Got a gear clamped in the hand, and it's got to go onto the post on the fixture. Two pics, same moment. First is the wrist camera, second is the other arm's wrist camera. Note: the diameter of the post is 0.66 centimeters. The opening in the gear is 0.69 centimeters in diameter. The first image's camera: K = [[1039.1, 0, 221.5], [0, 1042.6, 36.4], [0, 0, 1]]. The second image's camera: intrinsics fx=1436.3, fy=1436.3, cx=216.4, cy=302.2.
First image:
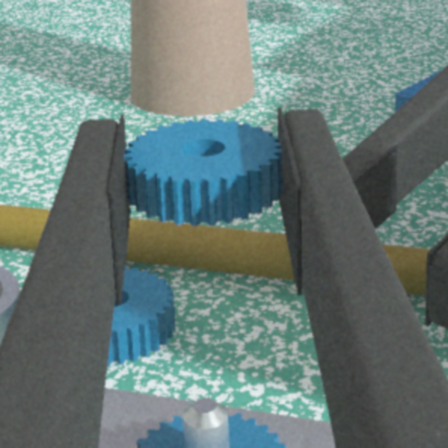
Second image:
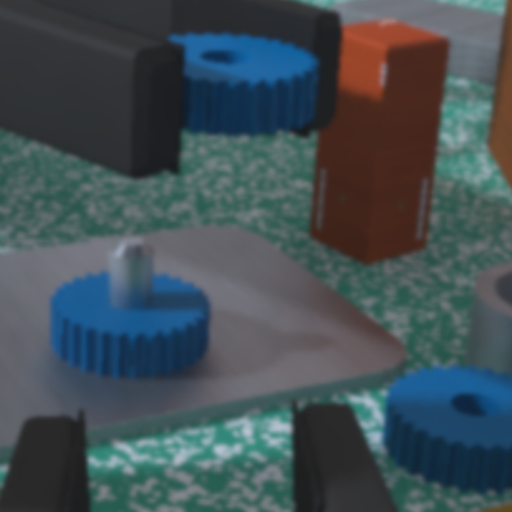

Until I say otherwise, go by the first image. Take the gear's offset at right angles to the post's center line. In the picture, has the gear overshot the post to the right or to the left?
It has overshot to the right.
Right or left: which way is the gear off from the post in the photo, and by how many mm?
Right, 2 mm
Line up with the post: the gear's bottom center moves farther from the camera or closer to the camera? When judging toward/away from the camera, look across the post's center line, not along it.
closer
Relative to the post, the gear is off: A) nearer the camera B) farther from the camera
B
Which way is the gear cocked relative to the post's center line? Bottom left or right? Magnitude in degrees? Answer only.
0°
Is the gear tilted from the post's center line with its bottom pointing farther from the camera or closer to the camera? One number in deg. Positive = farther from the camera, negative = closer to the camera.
0
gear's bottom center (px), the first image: (205, 189)
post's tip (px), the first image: (204, 405)
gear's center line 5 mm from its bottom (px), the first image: (203, 160)
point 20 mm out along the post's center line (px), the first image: (199, 284)
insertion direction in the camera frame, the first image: [0.04, 0.96, 0.29]
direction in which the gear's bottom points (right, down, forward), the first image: [0.03, 0.96, 0.29]
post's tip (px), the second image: (132, 240)
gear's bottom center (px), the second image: (223, 108)
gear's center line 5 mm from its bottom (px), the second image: (224, 72)
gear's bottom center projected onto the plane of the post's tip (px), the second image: (214, 283)
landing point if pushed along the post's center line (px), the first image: (211, 332)
